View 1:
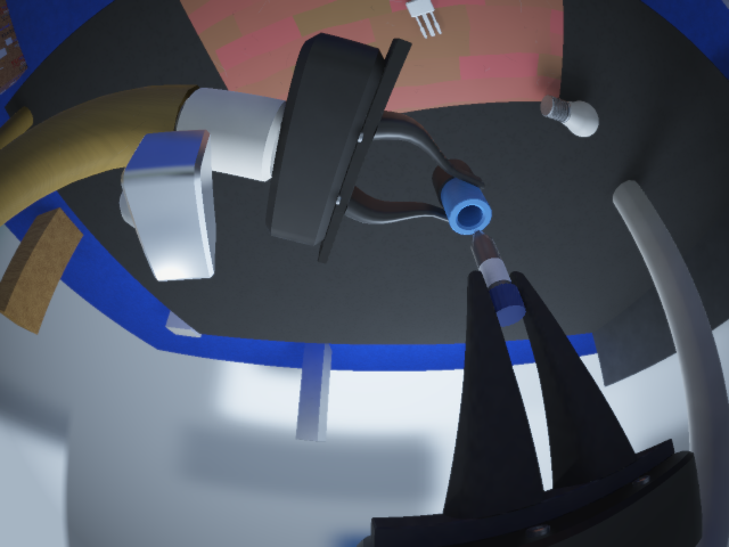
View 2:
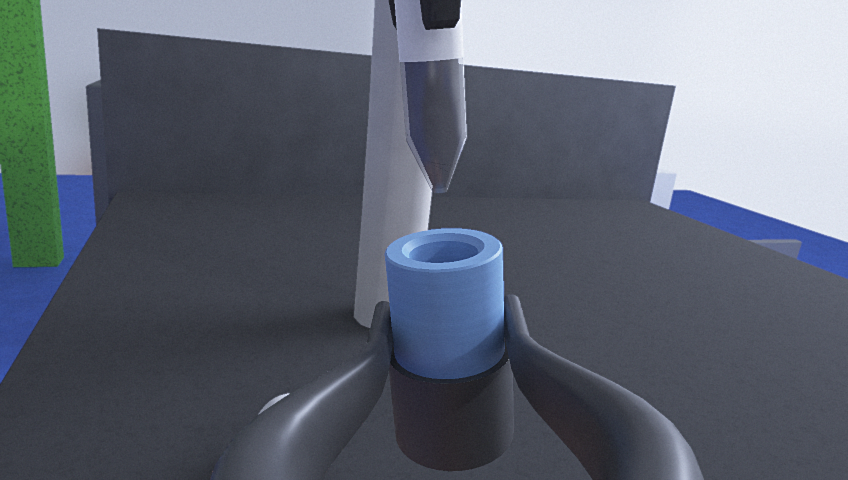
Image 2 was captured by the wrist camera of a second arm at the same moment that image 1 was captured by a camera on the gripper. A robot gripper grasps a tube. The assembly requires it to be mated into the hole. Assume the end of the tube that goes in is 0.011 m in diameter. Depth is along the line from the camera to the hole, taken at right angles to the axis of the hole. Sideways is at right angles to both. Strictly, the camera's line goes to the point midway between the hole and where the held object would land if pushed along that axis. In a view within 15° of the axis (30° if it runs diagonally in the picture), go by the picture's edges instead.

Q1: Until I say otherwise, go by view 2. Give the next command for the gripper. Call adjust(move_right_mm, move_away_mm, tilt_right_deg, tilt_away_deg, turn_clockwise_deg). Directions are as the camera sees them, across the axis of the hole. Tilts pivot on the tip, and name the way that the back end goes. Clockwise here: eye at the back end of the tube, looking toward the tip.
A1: adjust(0.0, 0.0, 0, 0, 0)
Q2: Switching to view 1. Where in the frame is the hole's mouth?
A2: (470, 217)
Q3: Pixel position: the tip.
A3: (476, 231)
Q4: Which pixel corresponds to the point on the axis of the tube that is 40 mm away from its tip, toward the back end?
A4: (502, 299)
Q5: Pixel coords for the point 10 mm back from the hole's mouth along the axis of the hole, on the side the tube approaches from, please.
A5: (476, 230)
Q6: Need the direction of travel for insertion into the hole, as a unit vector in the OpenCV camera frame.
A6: [0.02, -0.73, 0.68]
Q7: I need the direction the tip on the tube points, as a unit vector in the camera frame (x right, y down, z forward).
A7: [0.02, -0.73, 0.68]
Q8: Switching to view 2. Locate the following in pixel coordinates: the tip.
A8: (439, 191)
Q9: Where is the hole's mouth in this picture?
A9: (443, 247)
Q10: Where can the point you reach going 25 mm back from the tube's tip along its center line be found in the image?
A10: (430, 50)
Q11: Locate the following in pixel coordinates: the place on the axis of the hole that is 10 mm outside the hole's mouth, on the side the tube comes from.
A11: (439, 197)
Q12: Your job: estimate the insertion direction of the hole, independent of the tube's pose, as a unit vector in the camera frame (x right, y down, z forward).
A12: [0.07, 0.94, 0.34]
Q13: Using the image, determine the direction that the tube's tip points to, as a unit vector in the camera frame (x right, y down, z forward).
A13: [0.07, 0.94, 0.34]
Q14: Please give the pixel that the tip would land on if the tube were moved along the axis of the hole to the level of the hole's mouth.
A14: (443, 247)
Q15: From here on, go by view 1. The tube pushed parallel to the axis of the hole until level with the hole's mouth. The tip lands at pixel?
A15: (470, 217)
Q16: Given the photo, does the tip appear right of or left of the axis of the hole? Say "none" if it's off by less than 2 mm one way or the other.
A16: none
